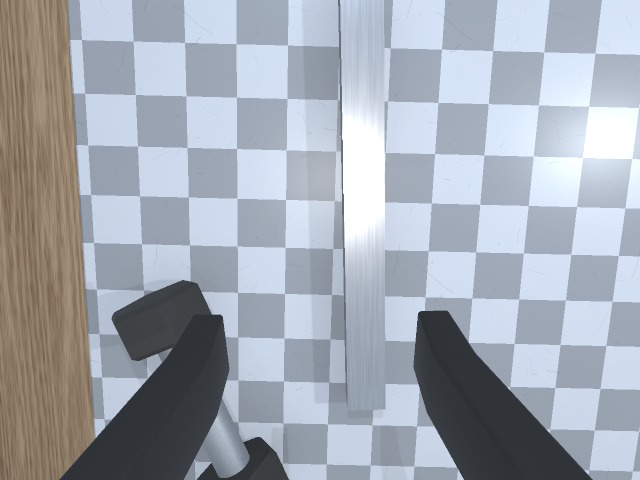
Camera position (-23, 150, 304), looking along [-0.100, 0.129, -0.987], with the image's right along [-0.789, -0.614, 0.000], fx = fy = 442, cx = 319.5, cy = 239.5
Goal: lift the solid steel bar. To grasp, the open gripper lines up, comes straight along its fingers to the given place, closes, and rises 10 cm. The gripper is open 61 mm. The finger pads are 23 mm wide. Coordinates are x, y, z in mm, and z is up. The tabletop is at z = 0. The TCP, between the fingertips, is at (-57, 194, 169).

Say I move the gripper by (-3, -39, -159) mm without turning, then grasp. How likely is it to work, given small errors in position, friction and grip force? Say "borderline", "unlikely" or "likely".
likely

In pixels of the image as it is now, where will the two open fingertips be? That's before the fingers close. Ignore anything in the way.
(313, 208) and (405, 206)

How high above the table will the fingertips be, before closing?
10 mm

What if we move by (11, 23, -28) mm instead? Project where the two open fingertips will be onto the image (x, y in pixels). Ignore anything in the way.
(184, 342) and (340, 340)

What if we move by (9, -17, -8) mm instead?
(238, 281) and (421, 278)

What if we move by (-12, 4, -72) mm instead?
(272, 307) and (397, 305)

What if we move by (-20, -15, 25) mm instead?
(300, 381) and (529, 378)

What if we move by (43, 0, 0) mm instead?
(114, 263) and (309, 260)

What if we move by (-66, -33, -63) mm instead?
(409, 320) and (540, 318)

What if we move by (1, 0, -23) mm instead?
(237, 318) and (400, 315)
